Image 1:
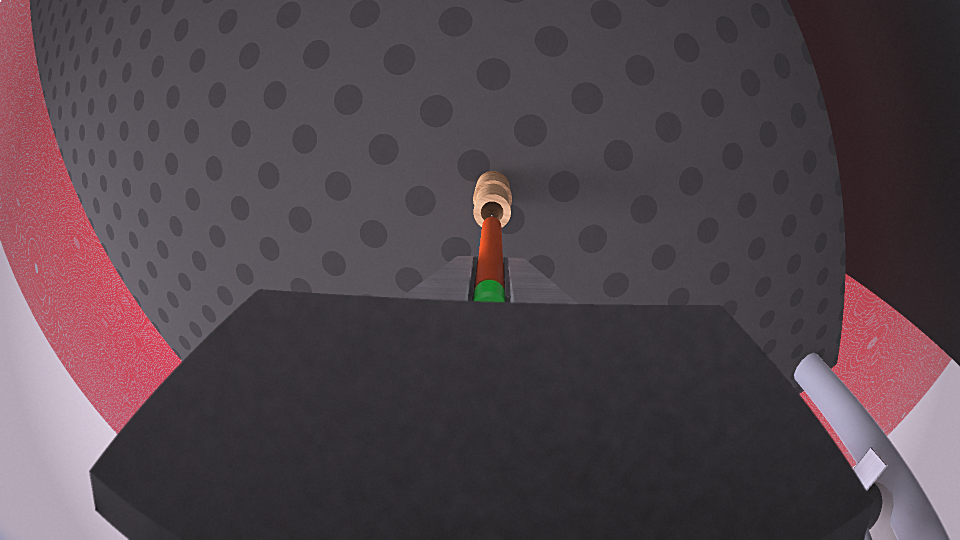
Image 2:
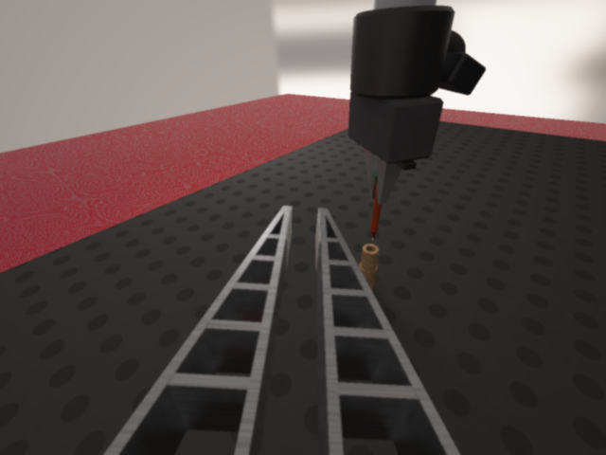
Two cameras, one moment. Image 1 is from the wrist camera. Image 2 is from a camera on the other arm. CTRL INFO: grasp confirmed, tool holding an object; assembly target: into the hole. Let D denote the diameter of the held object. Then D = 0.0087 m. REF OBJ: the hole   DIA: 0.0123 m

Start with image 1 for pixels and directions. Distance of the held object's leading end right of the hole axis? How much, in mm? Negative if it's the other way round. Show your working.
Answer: Leading end at (492, 216), hole at (492, 212)
Gap along the axis ≈ 13.5 mm
Pushed straight in, it lands at (492, 209)
Its miss has a component of 0.0 px right
Scale that way ≈ 1.87 px/mm
Offset = 0.0 / 1.87 = 0.0 mm
=> 0.0

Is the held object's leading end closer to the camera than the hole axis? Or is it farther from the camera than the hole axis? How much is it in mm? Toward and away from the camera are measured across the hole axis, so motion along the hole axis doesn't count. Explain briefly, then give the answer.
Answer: Image 1: leading end at (492, 216), hole at (492, 212)
Image 2: leading end at (373, 240), hole at (370, 248)
Let g be the gap along the axis, d the offset away from image 1's camera, and s the offset to the right in image 1
s ≈ 0.0 mm
In image 1 it looks 2.0 mm out along the axis: 0.26 g + 0.96 d = 2.0
In image 2 it looks 11.0 mm out along the axis: 0.78 g - 0.33 d - 0.54 s = 11.0
Solving: g = 13.4 mm, d = -1.6 mm
=> 1.6 mm closer
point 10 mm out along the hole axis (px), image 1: (492, 217)
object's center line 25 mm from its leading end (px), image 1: (491, 232)
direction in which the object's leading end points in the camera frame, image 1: [0.04, -0.42, 0.91]
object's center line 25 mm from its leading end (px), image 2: (375, 223)
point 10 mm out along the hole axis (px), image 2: (371, 242)
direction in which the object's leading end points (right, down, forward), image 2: [0.04, 0.83, 0.56]
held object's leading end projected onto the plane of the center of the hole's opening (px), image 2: (371, 248)
